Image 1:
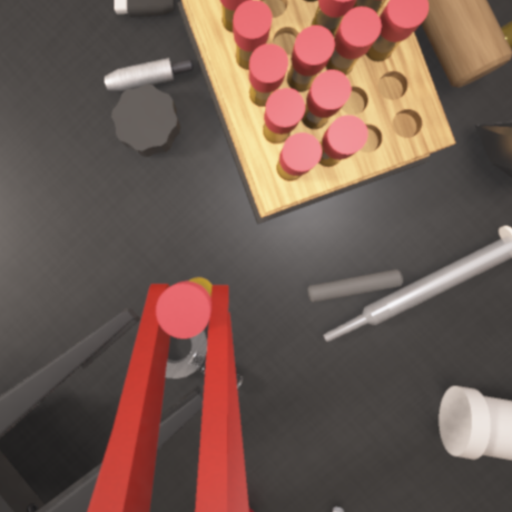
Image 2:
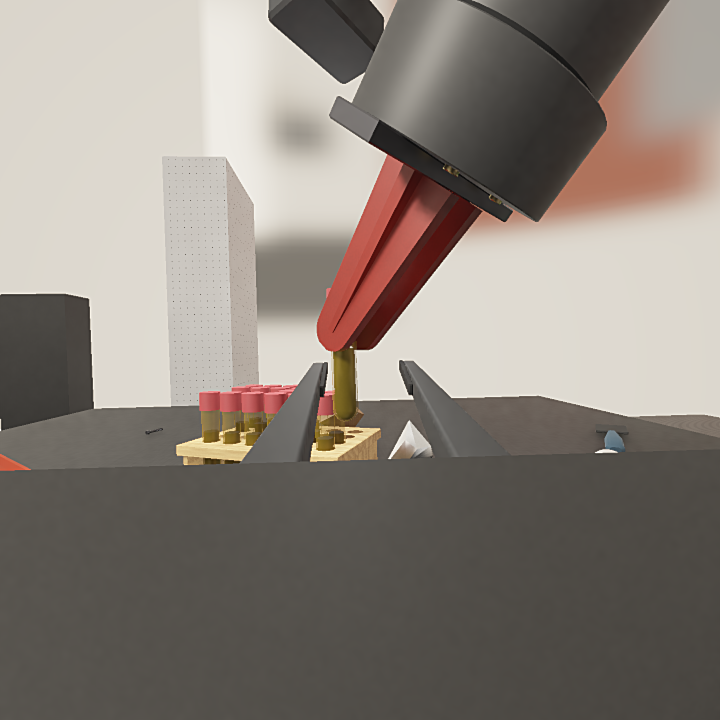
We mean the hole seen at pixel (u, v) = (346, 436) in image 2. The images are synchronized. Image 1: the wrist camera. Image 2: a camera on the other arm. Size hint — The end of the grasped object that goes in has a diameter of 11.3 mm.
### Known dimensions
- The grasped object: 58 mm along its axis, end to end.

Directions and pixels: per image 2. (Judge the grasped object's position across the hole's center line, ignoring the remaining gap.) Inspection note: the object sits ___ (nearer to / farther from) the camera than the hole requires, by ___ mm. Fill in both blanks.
Nearer to, 91 mm
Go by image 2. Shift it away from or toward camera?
Away
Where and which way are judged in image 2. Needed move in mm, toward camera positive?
-91 mm
